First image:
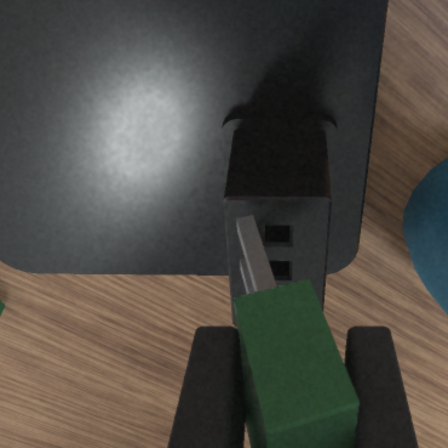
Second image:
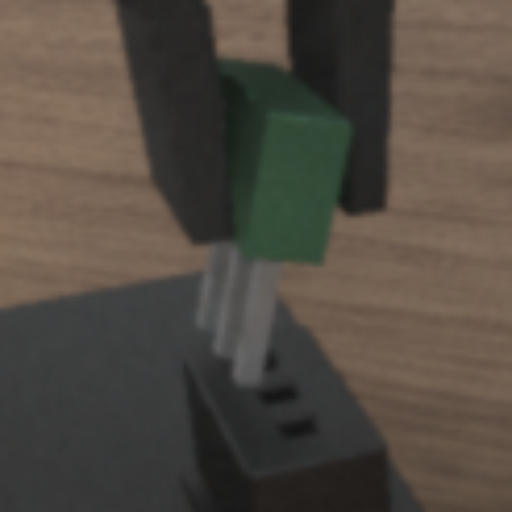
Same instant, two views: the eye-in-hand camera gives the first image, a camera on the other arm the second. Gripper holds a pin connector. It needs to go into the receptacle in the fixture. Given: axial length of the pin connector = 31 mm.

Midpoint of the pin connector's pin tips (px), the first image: [247, 262]
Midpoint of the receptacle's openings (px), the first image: [277, 270]
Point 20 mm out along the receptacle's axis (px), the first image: [273, 399]
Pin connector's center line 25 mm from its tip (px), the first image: [297, 431]
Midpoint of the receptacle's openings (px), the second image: [279, 392]
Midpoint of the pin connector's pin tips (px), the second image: [226, 353]
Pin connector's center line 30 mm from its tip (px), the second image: [274, 92]
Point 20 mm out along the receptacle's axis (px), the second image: [264, 228]
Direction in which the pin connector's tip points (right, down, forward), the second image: [-0.20, 0.89, 0.41]
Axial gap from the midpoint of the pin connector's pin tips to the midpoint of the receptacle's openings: 3.1 mm
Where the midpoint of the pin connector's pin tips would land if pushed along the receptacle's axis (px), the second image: [229, 377]
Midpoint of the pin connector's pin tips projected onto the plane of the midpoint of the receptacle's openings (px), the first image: [249, 245]
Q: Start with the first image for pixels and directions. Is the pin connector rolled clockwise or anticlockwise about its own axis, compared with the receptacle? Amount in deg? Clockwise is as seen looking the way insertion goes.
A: Anticlockwise, 1°
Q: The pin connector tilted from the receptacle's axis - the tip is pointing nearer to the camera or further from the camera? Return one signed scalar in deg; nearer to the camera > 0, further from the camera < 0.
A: -4
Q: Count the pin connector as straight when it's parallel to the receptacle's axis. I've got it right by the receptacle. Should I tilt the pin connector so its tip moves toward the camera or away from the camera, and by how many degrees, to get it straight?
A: Tip toward the camera, 4°
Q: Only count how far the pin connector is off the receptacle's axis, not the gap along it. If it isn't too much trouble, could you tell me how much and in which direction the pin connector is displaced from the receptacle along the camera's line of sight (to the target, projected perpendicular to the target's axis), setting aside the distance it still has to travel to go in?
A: 5.5 mm toward the camera
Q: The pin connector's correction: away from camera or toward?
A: Away from the camera.
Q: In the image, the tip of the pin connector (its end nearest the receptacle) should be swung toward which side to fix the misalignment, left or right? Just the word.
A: right
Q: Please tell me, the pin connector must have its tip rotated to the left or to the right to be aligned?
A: To the right.
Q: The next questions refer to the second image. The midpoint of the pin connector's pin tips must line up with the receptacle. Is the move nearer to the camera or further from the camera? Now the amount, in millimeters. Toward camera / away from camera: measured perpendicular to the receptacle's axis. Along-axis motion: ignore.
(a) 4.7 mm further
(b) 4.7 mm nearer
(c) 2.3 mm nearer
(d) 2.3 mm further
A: b
